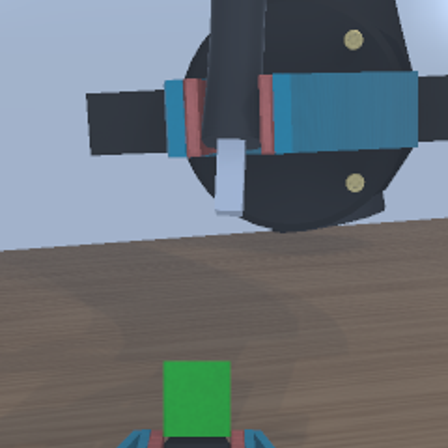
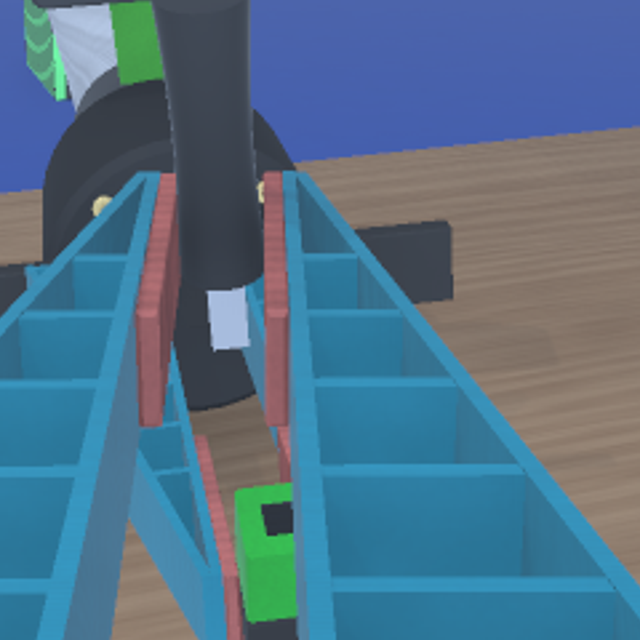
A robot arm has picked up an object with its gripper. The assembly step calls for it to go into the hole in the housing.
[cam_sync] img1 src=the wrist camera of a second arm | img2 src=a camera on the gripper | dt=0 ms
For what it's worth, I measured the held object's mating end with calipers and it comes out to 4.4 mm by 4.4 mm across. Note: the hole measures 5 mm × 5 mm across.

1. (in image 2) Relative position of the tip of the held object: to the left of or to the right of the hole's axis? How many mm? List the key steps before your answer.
Tip at (229, 336), hole at (283, 518)
Gap along the axis ≈ 23.8 mm
Pushed straight in, it lands at (232, 471)
Its miss has a component of 50.2 px to the left
Scale that way ≈ 7.74 px/mm
Offset = 50.2 / 7.74 = 6.5 mm
Final answer: 6.5 mm left
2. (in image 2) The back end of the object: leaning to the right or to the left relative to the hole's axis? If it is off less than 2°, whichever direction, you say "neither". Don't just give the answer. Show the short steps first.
Tip at (229, 336)
30 mm back along its center line: (212, 135)
If it were straight, that would be at (224, 135)
The difference has a component of 12.4 px to the left
At about 9.05 px/mm, that's 12.4 / 9.05 = 1.4 mm
Its back end leans asin(1.4 / 30) = 3° that way, so its tip points to the right
Final answer: left
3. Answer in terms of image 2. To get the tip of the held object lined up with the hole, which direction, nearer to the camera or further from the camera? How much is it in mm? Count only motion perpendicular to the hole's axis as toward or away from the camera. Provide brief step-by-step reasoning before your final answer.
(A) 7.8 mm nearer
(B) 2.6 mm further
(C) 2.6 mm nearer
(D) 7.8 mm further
Image 2: tip at (229, 336), hole at (283, 518)
Image 1: tip at (228, 213), hole at (197, 363)
Let g be the gap along the axis, d the offset away from image 2's camera, and s the offset to the right in image 2
s ≈ -6.5 mm
In image 2 it looks 21.3 mm out along the axis: 0.65 g + 0.76 d + 0.02 s = 21.3
In image 1 it looks 24.4 mm out along the axis: 1.0 g + 0.06 d - 0.01 s = 24.4
Solving: g = 23.9 mm, d = 7.8 mm
Final answer: A
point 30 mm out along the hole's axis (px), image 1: (197, 188)
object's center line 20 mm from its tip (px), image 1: (234, 91)
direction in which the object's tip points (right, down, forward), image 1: [-0.05, 1.00, -0.03]
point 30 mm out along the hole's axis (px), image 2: (284, 343)
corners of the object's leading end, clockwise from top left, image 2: (210, 326), (245, 322), (249, 347), (213, 350)
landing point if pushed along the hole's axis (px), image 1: (228, 359)
